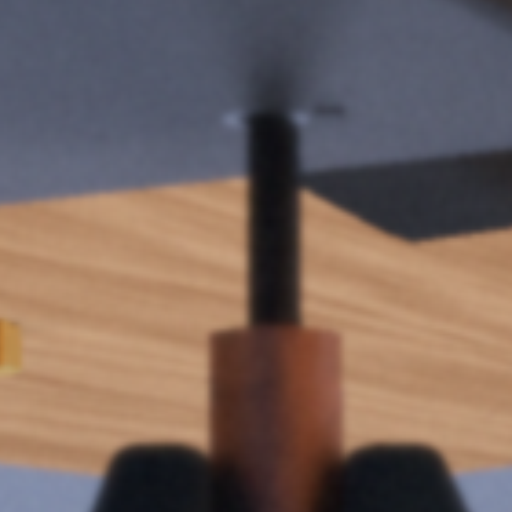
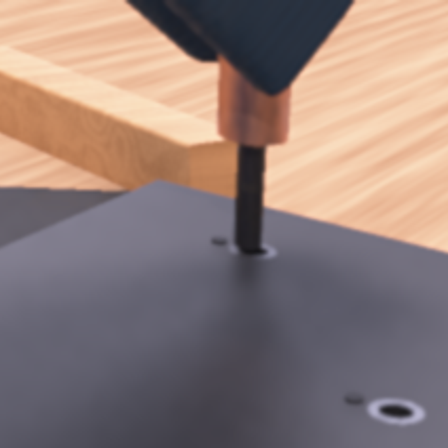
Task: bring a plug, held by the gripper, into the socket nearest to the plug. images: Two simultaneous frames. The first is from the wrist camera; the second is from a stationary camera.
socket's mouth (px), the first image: [265, 118]
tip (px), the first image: [273, 118]
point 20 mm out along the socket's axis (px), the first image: [268, 429]
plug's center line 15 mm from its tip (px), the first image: [275, 350]
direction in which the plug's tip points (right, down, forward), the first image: [0.00, -0.96, 0.28]
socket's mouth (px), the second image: [253, 250]
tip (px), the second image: [247, 248]
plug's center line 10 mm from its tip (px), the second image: [251, 168]
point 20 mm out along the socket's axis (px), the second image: [261, 86]
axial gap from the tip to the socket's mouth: 0.2 mm
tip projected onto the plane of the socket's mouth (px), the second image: [247, 250]
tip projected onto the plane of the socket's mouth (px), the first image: [273, 116]

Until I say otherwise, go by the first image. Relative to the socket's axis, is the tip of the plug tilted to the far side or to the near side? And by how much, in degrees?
0°

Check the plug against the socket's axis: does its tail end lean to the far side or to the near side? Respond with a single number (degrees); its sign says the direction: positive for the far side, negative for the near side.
0

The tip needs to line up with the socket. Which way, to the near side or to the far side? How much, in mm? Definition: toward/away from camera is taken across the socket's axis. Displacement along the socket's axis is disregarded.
0.5 mm to the far side
